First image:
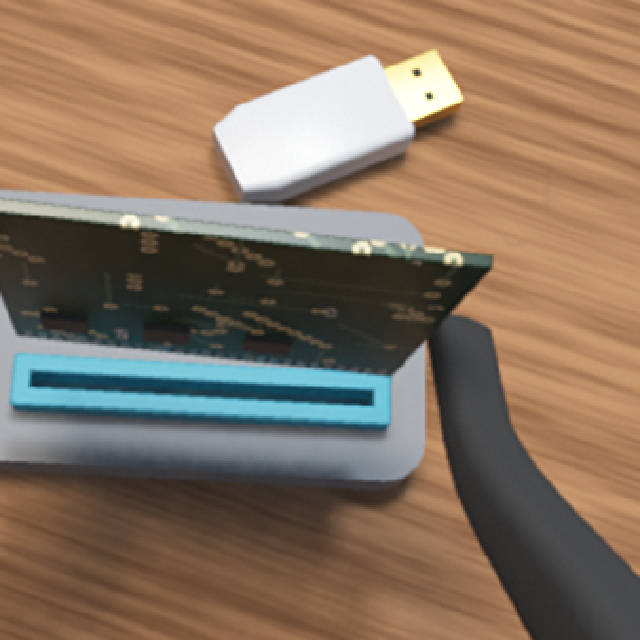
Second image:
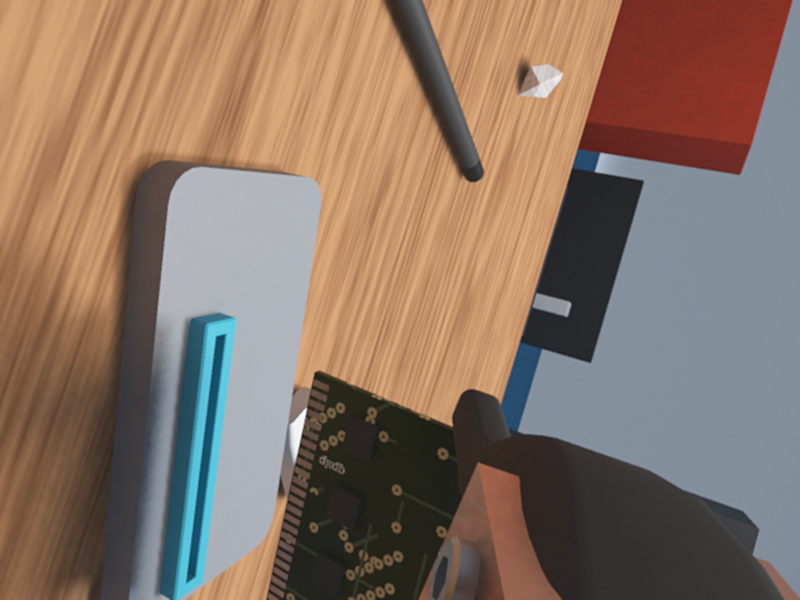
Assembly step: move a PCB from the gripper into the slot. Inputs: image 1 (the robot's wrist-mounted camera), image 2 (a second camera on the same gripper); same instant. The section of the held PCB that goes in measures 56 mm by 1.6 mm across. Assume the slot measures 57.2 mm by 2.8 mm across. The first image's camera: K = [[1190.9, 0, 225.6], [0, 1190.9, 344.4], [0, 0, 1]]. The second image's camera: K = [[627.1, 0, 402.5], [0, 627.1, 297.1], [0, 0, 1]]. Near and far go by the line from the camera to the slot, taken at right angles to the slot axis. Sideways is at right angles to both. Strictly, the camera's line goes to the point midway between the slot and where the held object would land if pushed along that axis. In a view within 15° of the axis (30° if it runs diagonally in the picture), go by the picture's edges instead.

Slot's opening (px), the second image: (205, 463)
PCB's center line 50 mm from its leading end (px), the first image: (229, 242)
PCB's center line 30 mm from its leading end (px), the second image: (419, 577)
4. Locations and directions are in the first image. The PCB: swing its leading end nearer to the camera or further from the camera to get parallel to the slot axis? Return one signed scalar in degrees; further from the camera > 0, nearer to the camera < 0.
-3
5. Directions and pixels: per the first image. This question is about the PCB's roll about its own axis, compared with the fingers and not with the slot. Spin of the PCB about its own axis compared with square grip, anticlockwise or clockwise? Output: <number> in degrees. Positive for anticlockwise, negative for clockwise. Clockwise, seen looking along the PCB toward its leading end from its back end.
0
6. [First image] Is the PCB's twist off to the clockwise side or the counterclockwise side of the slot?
clockwise
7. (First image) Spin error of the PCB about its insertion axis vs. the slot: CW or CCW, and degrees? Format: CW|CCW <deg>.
CW 3
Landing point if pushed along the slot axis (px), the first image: (202, 390)
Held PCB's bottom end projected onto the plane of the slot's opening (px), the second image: (204, 464)
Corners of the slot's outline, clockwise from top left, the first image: (30, 370), (373, 389), (373, 406), (29, 387)
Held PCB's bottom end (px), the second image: (288, 503)
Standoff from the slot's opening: 22 mm
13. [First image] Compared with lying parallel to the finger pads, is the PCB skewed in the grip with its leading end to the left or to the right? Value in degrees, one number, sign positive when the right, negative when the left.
8
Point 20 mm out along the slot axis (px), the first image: (205, 353)
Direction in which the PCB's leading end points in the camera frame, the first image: [-0.07, 0.24, 0.97]
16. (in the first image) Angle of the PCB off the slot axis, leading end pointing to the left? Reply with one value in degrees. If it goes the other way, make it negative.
2
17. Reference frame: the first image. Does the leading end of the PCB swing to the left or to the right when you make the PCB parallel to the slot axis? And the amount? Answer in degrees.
Right, 2°
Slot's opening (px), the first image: (202, 388)
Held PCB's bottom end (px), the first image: (206, 352)
